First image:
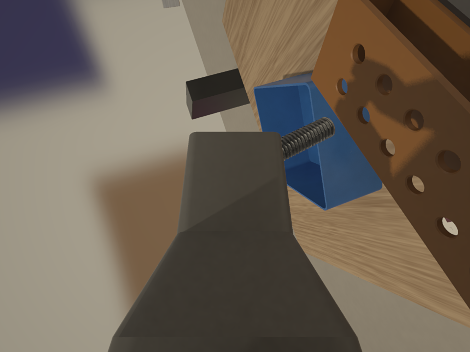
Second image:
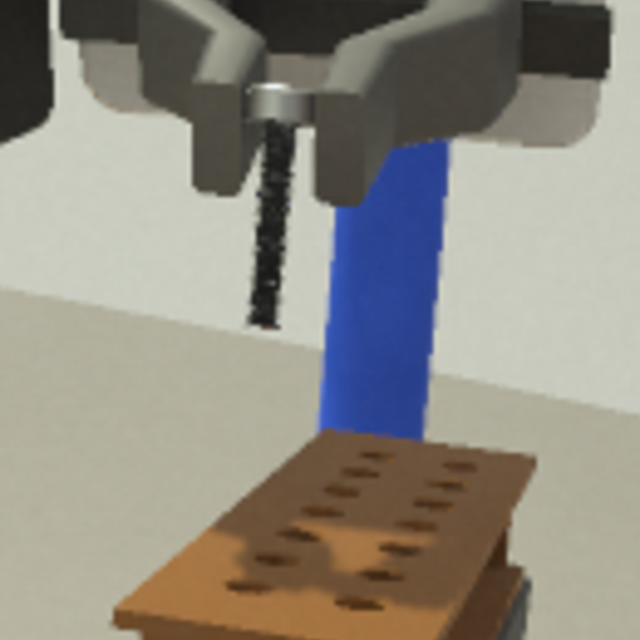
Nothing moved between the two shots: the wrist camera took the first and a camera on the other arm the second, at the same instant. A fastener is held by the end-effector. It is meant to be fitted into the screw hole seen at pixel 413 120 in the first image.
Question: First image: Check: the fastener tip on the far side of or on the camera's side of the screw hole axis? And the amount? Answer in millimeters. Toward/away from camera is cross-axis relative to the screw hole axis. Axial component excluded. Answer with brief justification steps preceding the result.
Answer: The first image: tip at (327, 126), screw hole at (413, 120)
The second image: tip at (262, 328), screw hole at (300, 534)
Let g be the gap along the axis, d the offset away from the first image's camera, and s the offset downward in the first image
s ≈ -6.0 mm
In the first image it looks 18.4 mm out along the axis: 0.71 g + 0.7 d + 0.03 s = 18.4
In the second image it looks 30.8 mm out along the axis: 0.97 g - 0.16 d + 0.2 s = 30.8
Solving: g = 32.0 mm, d = -5.9 mm
So: Camera's side, 5.9 mm

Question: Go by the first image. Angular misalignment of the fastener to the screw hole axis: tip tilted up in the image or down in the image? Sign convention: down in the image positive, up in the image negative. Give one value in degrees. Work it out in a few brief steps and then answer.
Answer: Tip at (327, 126)
10 mm back along its center line: (298, 141)
If it were straight, that would be at (294, 137)
The difference has a component of 5.0 px down in the image
At about 3.81 px/mm, that's 5.0 / 3.81 = 1.3 mm
Its back end leans asin(1.3 / 10) = 7° that way, so its tip points up in the image
So: -7

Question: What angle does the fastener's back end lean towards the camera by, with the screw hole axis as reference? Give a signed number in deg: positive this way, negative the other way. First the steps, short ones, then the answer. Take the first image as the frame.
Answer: If it were straight, the fastener would be seen about 59° from end-on
It's seen about 54° from end-on
Its back end leans 59 - 54 = 5° towards the camera, so its tip points away from the camera
So: +5

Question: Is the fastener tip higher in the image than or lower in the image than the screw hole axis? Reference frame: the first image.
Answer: Higher
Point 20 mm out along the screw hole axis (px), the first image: (358, 138)
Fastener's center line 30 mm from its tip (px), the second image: (279, 134)
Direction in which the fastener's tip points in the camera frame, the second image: [-0.09, 0.99, 0.10]
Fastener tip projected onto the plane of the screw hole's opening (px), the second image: (246, 531)
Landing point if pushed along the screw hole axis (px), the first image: (423, 96)
